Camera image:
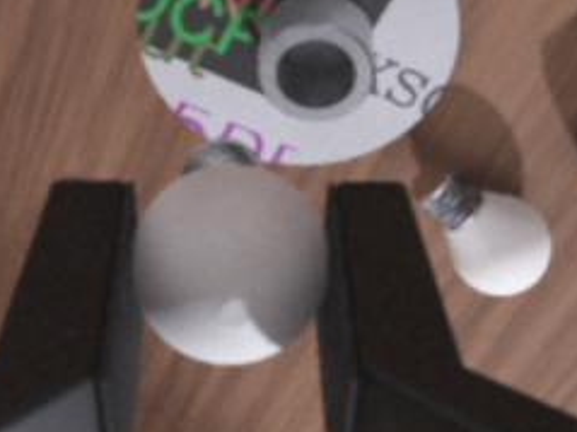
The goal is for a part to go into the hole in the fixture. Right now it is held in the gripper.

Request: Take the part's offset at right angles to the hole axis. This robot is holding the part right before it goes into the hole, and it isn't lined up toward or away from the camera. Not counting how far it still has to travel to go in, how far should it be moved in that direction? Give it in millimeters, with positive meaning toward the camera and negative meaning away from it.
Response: +5 mm

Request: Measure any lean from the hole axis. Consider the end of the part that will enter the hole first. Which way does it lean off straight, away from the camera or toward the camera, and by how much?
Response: Away from the camera, 16°

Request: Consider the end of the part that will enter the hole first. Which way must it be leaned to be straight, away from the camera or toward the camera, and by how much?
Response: Toward the camera, 16°

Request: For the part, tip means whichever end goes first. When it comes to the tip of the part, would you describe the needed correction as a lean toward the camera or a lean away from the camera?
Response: Toward

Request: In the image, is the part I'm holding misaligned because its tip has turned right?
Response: No

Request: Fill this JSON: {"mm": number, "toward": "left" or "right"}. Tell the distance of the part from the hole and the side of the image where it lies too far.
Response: {"mm": 12, "toward": "left"}
